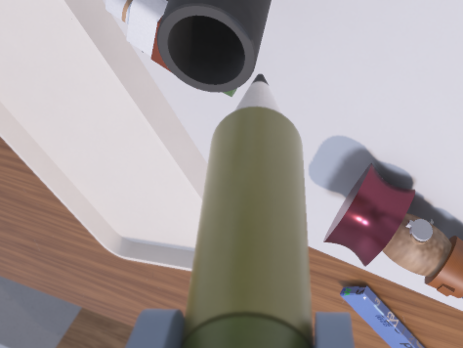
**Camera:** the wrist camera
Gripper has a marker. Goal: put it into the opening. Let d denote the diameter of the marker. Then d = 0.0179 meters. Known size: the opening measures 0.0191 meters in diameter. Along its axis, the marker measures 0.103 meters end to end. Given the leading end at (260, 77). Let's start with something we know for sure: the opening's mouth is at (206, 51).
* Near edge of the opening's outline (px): (213, 18)
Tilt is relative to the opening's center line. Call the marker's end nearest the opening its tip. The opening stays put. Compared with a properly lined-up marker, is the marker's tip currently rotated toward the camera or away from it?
The tip is rotated 18° away from the camera.
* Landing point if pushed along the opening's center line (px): (267, 48)
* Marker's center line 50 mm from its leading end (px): (255, 192)
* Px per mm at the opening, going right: 4.2
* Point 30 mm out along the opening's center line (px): (179, 140)
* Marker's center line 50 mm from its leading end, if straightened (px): (219, 249)
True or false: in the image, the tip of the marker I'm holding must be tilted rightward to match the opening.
True
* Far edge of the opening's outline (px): (199, 82)
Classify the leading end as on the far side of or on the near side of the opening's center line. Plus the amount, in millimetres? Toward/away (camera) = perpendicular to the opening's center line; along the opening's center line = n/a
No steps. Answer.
Near side, 6.7 mm
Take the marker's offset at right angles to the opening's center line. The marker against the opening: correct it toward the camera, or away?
away
